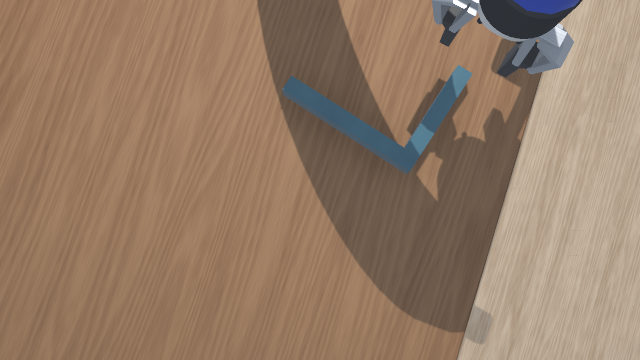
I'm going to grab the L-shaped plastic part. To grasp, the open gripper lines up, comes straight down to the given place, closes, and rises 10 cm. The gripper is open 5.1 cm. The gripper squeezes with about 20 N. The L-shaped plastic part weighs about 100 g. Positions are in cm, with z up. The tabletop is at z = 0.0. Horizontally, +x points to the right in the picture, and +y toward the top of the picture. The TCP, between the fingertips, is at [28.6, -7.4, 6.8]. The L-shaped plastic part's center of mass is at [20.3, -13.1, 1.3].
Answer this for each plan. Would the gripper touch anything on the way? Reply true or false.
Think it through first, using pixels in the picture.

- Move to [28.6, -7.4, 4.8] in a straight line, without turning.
Path of the gripper's tip: [477, 49] to [472, 56]
Height above the table: 6.8 cm to 4.8 cm
Nothing is in the way.
Answer: false
